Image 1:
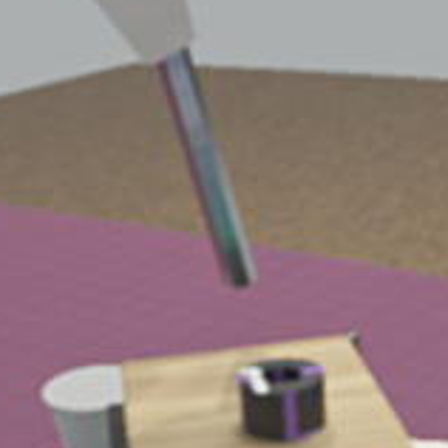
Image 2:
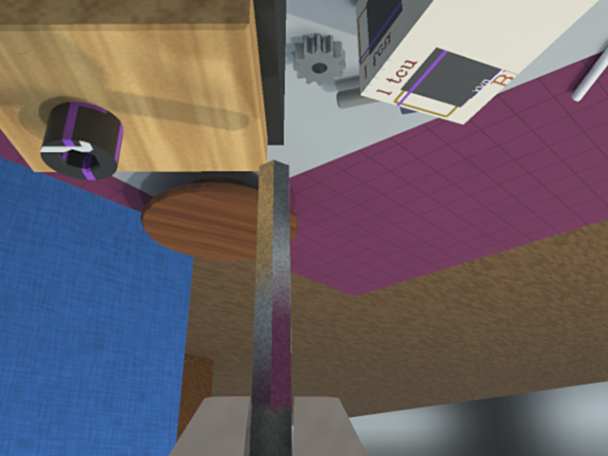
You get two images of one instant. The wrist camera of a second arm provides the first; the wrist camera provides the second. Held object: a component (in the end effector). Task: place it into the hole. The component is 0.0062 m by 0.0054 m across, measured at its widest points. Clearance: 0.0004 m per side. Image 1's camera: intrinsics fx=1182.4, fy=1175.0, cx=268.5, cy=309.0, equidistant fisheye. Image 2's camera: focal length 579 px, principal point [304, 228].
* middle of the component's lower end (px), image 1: [241, 284]
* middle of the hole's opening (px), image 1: [281, 374]
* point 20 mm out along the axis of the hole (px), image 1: [272, 251]
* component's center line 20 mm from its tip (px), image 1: [211, 183]
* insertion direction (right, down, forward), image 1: [0.07, 0.93, 0.35]
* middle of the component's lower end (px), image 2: [274, 170]
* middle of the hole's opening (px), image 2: [79, 161]
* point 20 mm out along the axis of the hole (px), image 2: [59, 259]
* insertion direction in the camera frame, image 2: [0.00, -0.89, 0.45]
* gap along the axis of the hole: 2.7 mm
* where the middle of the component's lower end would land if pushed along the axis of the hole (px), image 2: [274, 157]
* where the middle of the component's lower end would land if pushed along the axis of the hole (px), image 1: [243, 298]

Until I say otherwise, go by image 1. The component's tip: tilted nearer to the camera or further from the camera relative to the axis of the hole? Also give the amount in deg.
0.1° further

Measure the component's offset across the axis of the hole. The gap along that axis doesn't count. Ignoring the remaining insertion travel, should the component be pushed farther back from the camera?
No.

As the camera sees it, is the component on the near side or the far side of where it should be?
the far side

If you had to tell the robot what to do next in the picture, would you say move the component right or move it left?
I'd say move it right.

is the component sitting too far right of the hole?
no

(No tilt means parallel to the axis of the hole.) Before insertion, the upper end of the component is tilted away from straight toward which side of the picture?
Left

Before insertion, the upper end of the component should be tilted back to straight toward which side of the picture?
Right

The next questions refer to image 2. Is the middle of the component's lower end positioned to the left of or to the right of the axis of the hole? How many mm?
35.1 mm right
